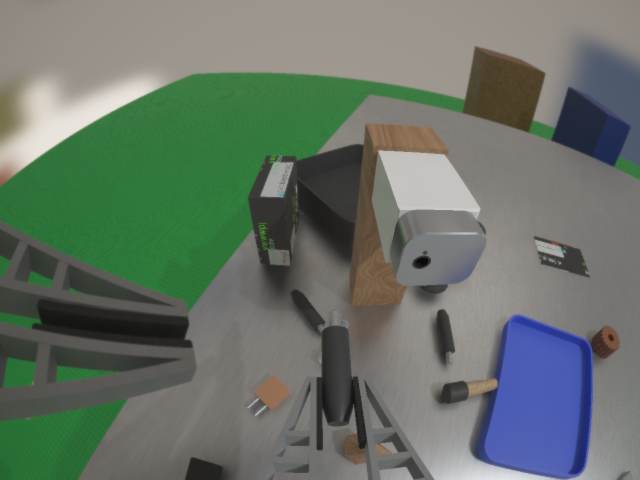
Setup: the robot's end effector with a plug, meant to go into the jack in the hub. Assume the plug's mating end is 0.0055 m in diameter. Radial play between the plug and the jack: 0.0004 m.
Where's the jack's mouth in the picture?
(421, 262)

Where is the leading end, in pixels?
(334, 313)

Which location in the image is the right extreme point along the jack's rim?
(428, 261)

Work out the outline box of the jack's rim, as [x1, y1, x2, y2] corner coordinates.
[414, 257, 428, 267]

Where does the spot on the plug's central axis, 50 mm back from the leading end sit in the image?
(338, 419)

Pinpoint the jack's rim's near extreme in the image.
(421, 257)

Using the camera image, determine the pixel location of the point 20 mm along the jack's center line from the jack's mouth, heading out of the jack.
(433, 301)

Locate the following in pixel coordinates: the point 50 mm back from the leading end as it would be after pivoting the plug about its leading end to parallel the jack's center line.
(337, 421)

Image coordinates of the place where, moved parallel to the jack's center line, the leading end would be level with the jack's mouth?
(333, 301)

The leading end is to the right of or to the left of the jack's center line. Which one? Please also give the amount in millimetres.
Left, 41.3 mm

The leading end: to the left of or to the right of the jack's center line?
Left

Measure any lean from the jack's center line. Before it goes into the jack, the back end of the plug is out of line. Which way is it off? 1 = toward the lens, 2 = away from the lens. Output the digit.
1

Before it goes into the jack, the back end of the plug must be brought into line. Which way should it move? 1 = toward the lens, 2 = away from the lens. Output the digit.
2

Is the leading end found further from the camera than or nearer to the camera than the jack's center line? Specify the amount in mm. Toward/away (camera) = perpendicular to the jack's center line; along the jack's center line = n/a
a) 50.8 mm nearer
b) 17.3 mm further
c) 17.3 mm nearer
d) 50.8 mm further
b
